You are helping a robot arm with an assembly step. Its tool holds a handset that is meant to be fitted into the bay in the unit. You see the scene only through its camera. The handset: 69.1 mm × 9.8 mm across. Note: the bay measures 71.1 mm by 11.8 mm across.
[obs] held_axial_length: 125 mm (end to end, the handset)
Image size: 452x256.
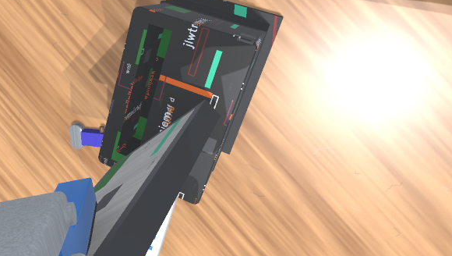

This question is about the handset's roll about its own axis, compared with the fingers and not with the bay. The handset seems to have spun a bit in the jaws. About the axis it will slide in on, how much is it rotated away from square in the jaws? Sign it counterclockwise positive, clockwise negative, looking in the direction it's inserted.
31°
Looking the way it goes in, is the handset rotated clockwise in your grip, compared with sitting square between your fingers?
No
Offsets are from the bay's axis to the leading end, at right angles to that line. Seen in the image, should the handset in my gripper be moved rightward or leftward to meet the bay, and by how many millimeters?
Leftward, 12.3 mm
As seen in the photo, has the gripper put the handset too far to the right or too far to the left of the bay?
It has put it too far to the right.
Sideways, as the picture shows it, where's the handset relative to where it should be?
Too far right
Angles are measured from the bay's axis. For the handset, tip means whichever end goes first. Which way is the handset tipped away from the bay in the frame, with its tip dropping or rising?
rising
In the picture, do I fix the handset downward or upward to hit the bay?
Fix it upward in the picture.
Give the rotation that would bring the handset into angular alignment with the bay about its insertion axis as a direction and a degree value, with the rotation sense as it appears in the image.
anticlockwise 32 deg
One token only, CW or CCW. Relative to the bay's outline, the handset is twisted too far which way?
CW
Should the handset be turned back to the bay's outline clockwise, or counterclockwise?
counterclockwise
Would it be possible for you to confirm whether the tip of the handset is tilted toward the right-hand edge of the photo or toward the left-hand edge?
It is tilted toward the right-hand edge.
